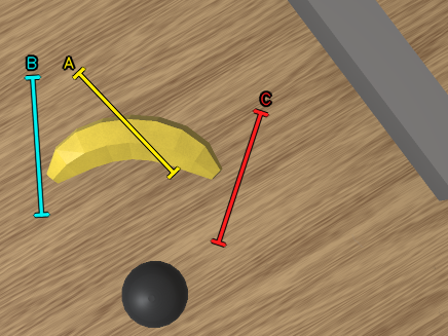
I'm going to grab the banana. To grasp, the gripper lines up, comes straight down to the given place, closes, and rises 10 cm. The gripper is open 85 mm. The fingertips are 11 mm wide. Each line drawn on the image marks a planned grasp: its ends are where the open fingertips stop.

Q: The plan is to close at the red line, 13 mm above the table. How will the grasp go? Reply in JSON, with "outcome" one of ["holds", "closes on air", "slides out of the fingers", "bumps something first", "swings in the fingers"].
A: {"outcome": "closes on air"}
